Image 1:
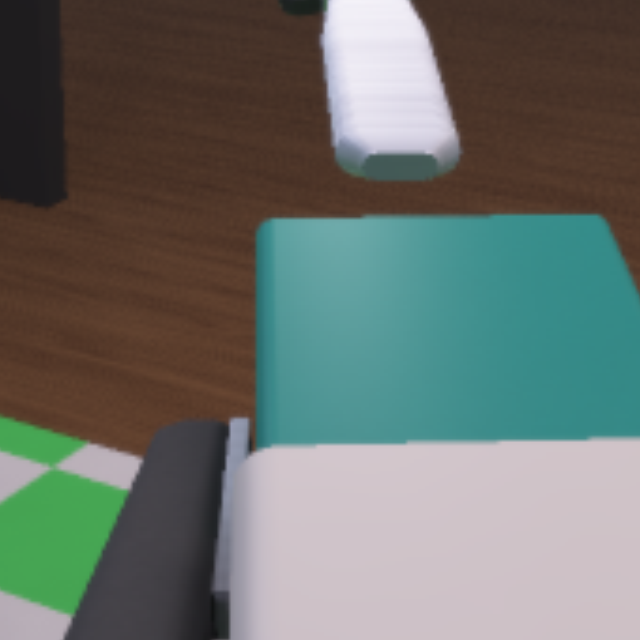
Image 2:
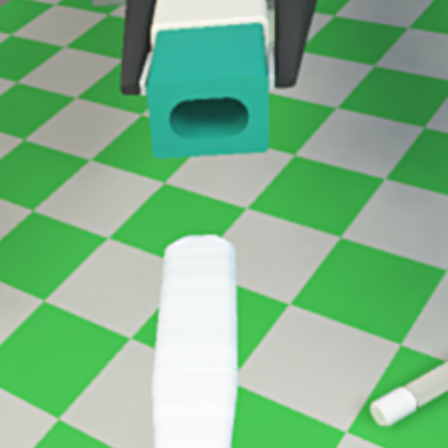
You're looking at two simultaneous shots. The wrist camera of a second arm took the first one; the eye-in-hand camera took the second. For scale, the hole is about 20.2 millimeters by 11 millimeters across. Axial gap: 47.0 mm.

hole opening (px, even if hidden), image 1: (430,324)
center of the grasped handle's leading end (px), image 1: (400,166)
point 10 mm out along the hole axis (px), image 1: (419,271)
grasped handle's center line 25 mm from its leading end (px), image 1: (384,87)
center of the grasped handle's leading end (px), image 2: (200,242)
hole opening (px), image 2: (208,118)
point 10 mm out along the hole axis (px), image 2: (208,137)
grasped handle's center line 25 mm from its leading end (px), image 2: (197,316)
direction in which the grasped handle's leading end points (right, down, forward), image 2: [0.09, -0.64, 0.76]
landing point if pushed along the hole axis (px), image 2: (204,139)
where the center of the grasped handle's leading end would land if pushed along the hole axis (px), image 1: (442,380)
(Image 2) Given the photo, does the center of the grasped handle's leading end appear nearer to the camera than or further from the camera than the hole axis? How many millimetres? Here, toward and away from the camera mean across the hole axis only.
6 mm further
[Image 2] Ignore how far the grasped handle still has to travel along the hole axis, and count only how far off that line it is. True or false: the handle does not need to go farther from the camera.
True
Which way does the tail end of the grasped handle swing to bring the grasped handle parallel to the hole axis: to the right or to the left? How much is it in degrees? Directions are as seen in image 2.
0.1 deg left
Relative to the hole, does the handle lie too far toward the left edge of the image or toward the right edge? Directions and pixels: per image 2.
It lies too far toward the left edge.
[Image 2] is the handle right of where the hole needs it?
no
